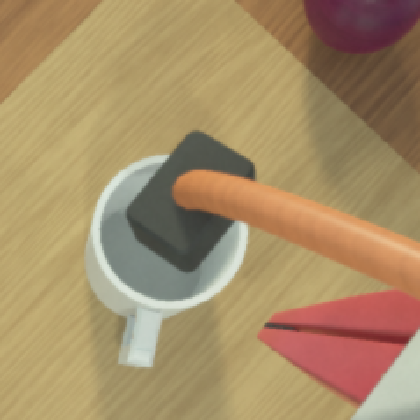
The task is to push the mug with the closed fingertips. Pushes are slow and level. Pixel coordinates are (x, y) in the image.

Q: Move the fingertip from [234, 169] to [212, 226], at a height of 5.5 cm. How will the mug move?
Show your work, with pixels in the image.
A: In the image, it goes mostly down.
The center of mass is at [153, 260]. Projected to the push's height, it's at [157, 255].
The push's line passes right of the center of mass.
Pushing down, right of the center of mass, turns it clockwise.
Answer: It slides, and turns clockwise by about 20° (seen from above).
